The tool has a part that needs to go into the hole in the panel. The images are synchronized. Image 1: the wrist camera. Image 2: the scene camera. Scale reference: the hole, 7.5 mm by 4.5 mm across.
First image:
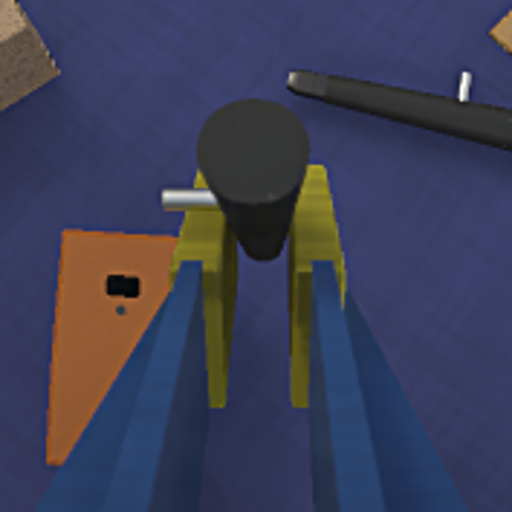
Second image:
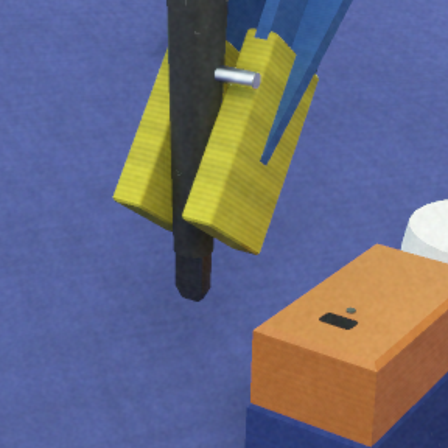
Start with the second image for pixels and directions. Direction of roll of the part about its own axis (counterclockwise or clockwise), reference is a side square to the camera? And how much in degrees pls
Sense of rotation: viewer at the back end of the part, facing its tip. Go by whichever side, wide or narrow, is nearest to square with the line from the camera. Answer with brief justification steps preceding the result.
Across its tip, its midline runs from (183, 294) to (201, 299)
Square to the camera, that would run from (182, 297) to (203, 297)
So it's rolled about 33° clockwise
So: 33° clockwise
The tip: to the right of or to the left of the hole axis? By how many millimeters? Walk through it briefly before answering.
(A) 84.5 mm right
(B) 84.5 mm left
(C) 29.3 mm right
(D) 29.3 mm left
Tip at (192, 297), hole at (338, 321)
Gap along the axis ≈ 0.3 mm
Pushed straight in, it lands at (192, 298)
Its miss has a component of 146.5 px left
Scale that way ≈ 5.0 px/mm
Offset = 146.5 / 5.0 = 29.3 mm
So: D
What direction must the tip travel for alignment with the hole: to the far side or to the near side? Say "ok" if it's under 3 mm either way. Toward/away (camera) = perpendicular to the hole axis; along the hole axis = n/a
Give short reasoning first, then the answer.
The second image: tip at (192, 297), hole at (338, 321)
The first image: tip at (263, 250), hole at (123, 286)
Let g be the gap along the axis, d the offset away from the second image's camera, and s the offset to the right in the second image
s ≈ -29.3 mm
In the second image it looks 2.8 mm out along the axis: 0.89 g + 0.46 d + 0.03 s = 2.8
In the first image it looks -23.1 mm out along the axis: 0.23 g - 0.77 d + 0.6 s = -23.1
Solving: g = 0.4 mm, d = 7.3 mm
So: near side
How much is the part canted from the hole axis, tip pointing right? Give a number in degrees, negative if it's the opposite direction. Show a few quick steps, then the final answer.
Tip at (192, 297)
50 mm back along its center line: (196, 57)
If it were straight, that would be at (196, 57)
The difference has a component of 0.0 px right
At about 5.34 px/mm, that's 0.0 / 5.34 = 0.0 mm
Its back end leans asin(0.0 / 50) = 0° that way
So: 0
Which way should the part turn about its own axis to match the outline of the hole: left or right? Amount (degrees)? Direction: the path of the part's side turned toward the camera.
2° left
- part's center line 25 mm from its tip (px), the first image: (261, 229)
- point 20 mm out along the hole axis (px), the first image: (99, 275)
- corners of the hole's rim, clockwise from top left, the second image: (316, 320), (327, 311), (360, 322), (349, 330)
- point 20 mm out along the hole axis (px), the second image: (344, 228)
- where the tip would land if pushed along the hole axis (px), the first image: (263, 250)
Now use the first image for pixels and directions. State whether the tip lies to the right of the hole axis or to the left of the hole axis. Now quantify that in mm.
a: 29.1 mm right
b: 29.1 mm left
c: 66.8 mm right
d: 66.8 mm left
a
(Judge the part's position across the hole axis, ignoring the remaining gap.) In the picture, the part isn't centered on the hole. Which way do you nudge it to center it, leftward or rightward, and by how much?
Leftward, 29.1 mm
